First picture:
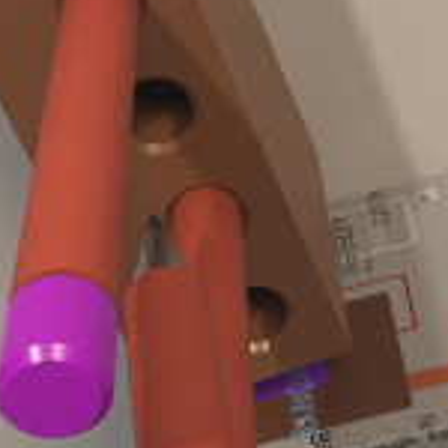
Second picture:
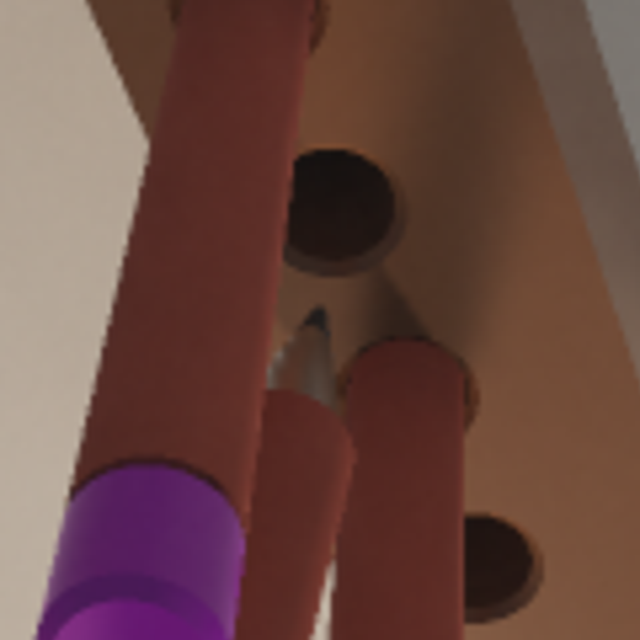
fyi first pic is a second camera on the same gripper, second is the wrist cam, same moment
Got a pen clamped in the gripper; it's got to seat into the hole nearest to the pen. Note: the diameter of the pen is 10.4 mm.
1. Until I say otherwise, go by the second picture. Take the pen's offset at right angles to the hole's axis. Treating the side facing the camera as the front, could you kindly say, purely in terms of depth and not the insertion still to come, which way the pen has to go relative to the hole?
Toward the back

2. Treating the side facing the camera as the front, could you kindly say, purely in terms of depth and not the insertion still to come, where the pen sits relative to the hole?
In front of it

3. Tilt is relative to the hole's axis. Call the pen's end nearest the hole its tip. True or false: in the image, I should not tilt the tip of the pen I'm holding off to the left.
False

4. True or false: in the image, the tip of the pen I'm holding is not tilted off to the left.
True

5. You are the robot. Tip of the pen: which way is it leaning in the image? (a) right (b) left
a
